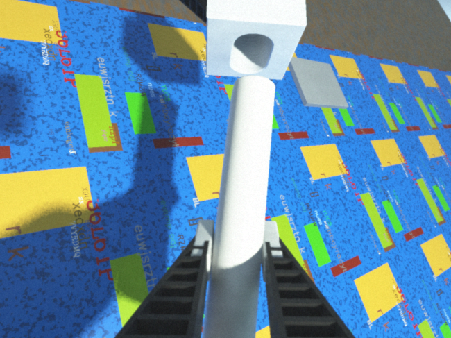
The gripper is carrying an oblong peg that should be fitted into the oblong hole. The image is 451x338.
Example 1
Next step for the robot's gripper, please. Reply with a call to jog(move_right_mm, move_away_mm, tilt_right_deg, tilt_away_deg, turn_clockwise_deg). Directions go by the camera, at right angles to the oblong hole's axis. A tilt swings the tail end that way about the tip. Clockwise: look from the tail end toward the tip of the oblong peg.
jog(-0.8, 7.8, 5, -1, -1)
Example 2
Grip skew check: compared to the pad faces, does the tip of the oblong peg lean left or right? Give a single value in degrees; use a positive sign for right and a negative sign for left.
5
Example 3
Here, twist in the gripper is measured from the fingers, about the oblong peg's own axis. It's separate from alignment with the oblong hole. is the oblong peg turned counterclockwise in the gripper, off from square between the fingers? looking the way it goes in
no
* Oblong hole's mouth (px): (250, 55)
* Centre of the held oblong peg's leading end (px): (251, 92)
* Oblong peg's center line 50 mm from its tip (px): (242, 183)
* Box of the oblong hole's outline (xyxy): [231, 34, 272, 73]
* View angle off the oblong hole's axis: 57 deg
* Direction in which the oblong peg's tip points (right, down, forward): [0.10, -0.95, 0.31]
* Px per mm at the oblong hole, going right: 1.7
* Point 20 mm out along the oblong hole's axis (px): (250, 86)
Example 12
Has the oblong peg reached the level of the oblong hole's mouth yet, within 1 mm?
No
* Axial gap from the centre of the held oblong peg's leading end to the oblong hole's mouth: 28 mm
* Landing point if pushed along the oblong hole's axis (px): (252, 47)
